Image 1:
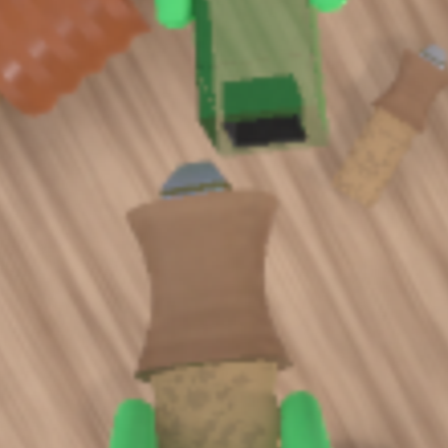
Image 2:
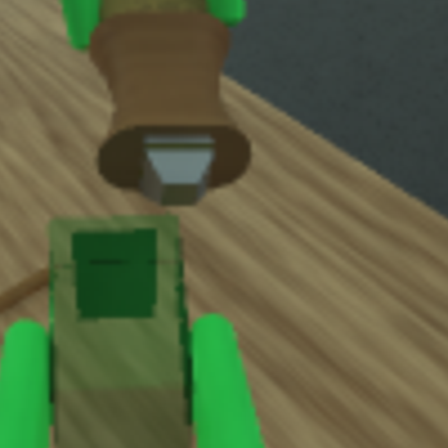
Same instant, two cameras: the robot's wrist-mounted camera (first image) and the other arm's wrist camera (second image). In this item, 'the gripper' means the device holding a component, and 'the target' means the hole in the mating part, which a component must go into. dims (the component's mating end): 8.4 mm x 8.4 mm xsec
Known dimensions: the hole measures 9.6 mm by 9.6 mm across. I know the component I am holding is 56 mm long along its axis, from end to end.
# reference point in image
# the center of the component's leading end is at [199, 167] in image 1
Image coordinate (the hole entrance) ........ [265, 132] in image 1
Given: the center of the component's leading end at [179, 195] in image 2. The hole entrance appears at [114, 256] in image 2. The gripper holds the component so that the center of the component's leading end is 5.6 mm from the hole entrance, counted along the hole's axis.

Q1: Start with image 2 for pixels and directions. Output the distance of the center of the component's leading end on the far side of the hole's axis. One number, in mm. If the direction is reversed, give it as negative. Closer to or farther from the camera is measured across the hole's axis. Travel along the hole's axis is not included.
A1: -4.2
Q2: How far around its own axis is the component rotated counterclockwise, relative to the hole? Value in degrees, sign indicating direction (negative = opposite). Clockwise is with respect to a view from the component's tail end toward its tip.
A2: 4
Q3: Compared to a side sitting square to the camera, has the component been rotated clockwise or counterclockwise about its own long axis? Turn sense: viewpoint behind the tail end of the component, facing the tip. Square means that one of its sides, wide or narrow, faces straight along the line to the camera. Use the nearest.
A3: Counterclockwise
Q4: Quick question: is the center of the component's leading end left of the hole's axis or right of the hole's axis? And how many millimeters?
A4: Right, 8.6 mm
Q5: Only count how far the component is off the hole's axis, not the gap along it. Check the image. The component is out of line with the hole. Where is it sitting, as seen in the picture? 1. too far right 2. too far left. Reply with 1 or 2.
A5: 1
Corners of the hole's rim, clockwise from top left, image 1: [223, 124], [296, 115], [305, 140], [237, 148]
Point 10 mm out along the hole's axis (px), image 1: [270, 203]
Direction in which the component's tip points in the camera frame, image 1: [-0.06, -0.96, 0.26]
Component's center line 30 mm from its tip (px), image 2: [157, 29]
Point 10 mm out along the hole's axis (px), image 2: [111, 195]
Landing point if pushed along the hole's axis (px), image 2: [182, 230]
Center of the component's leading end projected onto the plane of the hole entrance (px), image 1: [197, 127]
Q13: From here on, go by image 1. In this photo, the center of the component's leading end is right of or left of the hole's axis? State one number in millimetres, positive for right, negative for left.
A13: -9.0
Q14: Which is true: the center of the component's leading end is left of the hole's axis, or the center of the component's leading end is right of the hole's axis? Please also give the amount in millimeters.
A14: Left, 9.0 mm
